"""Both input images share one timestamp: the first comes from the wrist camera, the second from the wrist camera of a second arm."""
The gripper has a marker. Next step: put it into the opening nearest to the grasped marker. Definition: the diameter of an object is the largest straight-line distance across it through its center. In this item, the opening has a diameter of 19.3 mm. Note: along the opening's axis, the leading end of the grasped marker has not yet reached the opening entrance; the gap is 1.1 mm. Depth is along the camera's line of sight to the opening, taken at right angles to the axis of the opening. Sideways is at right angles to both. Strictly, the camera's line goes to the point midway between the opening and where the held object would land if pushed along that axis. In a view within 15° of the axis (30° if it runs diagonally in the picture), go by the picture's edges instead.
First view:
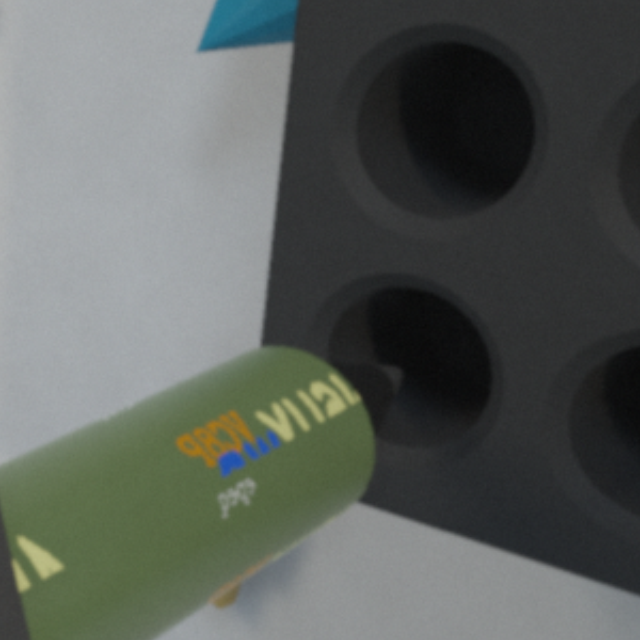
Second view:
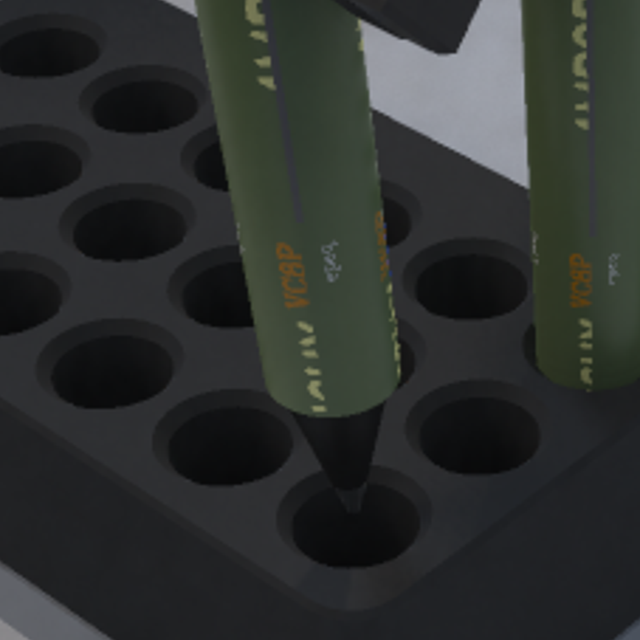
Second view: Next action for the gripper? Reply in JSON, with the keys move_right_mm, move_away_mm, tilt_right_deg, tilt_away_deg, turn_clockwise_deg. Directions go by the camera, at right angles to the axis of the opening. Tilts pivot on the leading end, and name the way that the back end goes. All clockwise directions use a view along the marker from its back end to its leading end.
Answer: {"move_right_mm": 0.0, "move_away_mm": 0.0, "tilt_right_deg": 0, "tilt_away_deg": 0, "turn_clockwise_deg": 0}
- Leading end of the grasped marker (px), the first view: (394, 374)
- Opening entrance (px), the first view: (398, 372)
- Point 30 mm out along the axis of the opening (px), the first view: (266, 447)
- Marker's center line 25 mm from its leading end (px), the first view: (285, 435)
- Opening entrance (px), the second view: (354, 514)
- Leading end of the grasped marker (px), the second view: (353, 509)
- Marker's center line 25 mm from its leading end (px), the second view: (333, 373)
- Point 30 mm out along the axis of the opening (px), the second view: (330, 350)
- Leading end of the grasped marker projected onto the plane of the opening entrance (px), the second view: (354, 515)
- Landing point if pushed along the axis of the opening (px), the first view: (398, 372)
